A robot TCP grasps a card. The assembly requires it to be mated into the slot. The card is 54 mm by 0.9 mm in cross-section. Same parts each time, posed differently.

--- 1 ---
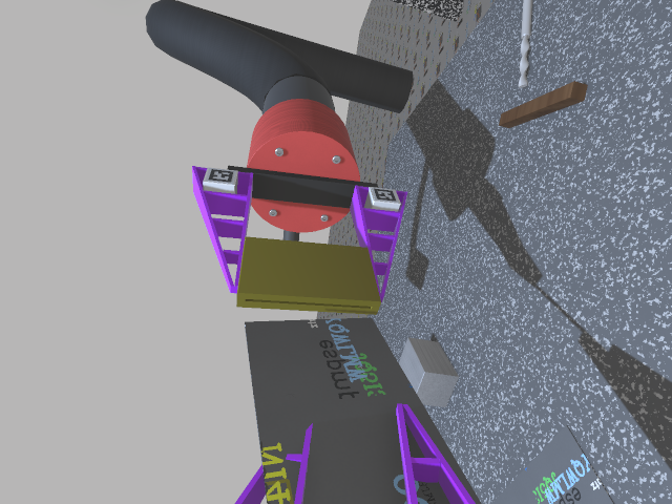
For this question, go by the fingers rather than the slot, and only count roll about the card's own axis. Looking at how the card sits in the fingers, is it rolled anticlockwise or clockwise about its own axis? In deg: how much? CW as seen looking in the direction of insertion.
clockwise, 11 deg
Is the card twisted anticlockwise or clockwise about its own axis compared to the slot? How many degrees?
clockwise, 1 deg
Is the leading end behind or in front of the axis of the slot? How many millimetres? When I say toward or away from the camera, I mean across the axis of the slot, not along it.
0 mm
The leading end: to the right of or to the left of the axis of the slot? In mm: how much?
0 mm
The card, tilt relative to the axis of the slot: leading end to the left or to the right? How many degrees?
left, 11 deg
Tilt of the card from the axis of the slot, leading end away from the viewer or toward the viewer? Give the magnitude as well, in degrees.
away, 11 deg
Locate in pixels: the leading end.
[311, 320]
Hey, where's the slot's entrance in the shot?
[310, 304]
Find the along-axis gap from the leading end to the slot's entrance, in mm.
9 mm

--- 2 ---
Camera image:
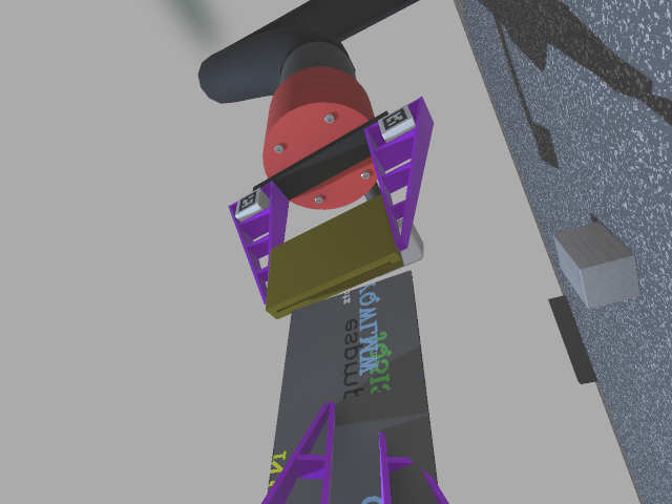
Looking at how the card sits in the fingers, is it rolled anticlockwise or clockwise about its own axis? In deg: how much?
anticlockwise, 30 deg
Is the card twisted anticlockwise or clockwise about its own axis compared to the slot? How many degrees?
anticlockwise, 2 deg
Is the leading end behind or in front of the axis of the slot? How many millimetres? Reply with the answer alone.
in front, 4 mm
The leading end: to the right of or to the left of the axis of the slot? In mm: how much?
right, 6 mm
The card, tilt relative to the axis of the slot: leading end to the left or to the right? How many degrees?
right, 6 deg
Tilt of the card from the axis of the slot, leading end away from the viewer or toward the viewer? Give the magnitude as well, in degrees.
toward, 3 deg
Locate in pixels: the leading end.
[347, 292]
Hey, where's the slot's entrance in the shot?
[331, 288]
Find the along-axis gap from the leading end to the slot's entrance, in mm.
6 mm

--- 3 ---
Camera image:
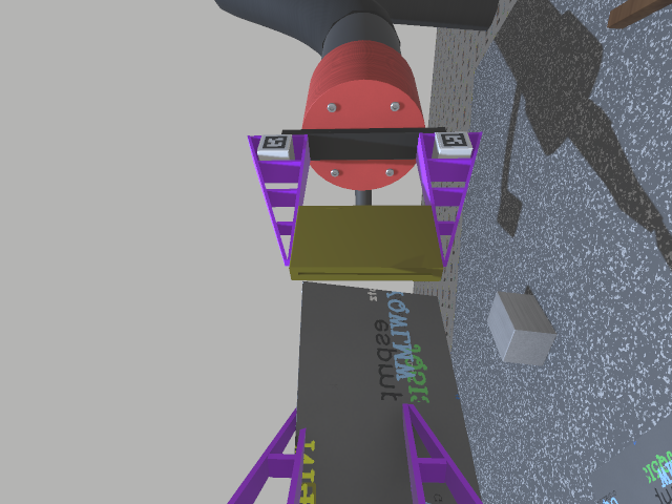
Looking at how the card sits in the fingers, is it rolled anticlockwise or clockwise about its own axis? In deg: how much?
clockwise, 15 deg
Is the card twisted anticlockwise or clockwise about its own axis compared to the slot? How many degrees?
clockwise, 15 deg
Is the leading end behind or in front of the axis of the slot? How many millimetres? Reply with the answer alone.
in front, 2 mm
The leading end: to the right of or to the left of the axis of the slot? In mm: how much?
right, 2 mm
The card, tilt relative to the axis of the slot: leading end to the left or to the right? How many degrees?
left, 3 deg
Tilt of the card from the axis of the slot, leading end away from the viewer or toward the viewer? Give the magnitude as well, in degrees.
toward, 3 deg
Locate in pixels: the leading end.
[371, 289]
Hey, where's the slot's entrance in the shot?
[365, 274]
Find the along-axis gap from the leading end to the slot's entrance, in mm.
9 mm

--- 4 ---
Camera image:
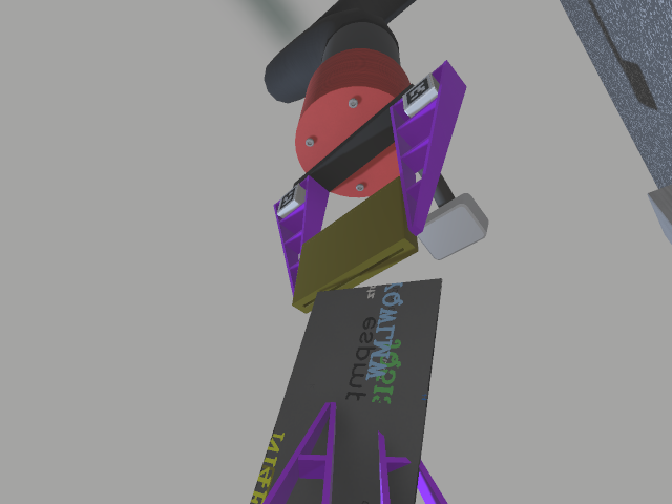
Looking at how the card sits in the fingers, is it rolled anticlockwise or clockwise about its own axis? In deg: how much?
anticlockwise, 32 deg
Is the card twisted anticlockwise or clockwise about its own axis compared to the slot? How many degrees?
clockwise, 12 deg
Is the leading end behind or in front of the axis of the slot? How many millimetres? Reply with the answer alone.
in front, 6 mm
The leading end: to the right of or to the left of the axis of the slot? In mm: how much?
right, 9 mm
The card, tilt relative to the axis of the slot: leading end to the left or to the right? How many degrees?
right, 11 deg
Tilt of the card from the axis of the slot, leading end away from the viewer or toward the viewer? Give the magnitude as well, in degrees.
toward, 10 deg
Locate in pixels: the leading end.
[373, 286]
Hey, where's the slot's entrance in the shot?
[349, 280]
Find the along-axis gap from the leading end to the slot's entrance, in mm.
7 mm

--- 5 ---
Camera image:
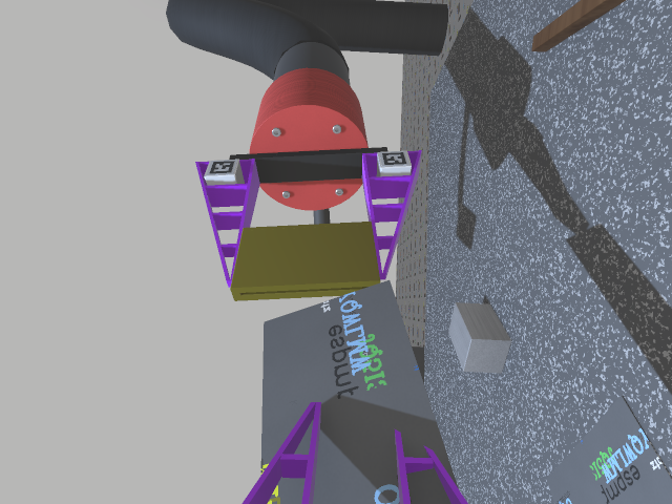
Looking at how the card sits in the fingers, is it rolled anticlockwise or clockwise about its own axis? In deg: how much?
anticlockwise, 17 deg
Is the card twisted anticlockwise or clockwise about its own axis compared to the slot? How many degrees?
anticlockwise, 17 deg
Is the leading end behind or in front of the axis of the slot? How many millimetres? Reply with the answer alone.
in front, 2 mm
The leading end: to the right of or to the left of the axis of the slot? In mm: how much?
right, 8 mm
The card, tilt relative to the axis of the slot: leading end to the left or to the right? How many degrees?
left, 5 deg
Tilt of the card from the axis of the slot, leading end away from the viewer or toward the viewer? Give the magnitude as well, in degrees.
away, 4 deg
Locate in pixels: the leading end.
[325, 301]
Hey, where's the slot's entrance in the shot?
[306, 291]
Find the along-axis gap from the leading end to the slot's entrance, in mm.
7 mm

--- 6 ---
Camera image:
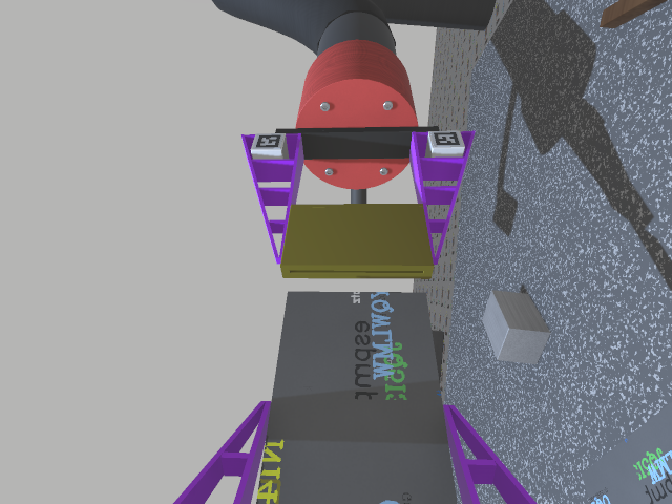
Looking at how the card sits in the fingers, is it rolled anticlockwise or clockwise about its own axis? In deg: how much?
0 deg
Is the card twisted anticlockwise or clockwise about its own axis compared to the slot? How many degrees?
0 deg
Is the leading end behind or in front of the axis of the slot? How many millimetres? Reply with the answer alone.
0 mm
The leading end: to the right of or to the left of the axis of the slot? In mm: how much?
0 mm
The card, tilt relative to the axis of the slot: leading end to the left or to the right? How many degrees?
0 deg
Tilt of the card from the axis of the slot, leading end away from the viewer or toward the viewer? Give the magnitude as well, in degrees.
0 deg
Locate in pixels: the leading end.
[356, 292]
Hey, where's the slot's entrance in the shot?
[356, 272]
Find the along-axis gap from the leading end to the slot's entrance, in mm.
10 mm

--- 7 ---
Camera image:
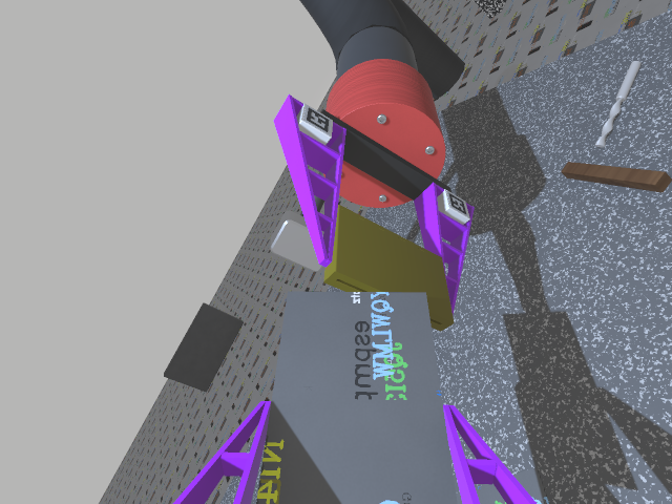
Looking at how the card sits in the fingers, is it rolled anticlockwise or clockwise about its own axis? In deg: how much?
0 deg
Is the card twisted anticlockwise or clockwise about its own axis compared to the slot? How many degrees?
anticlockwise, 35 deg
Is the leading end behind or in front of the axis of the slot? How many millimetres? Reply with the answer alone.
in front, 11 mm
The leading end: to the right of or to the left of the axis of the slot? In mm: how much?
left, 14 mm
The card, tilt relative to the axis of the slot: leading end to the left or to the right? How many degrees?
0 deg
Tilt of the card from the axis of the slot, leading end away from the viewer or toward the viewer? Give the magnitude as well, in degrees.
away, 1 deg
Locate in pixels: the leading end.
[356, 292]
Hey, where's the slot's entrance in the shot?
[392, 303]
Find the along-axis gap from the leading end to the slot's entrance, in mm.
1 mm

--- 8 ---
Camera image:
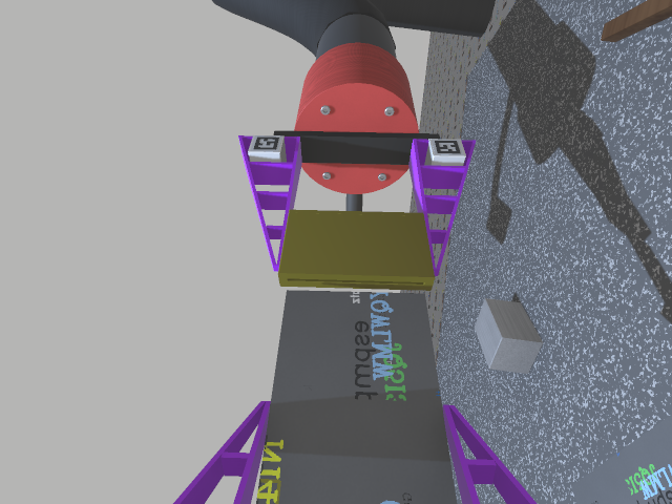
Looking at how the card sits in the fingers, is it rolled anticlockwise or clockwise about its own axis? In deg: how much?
clockwise, 2 deg
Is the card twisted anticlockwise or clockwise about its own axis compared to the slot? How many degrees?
0 deg
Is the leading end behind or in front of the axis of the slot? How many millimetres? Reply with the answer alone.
0 mm
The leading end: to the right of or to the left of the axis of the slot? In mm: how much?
0 mm
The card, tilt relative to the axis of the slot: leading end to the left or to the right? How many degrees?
0 deg
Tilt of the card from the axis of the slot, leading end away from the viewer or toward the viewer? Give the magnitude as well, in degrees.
0 deg
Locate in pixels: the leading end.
[355, 292]
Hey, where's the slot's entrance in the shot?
[355, 282]
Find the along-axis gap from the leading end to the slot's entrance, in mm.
5 mm
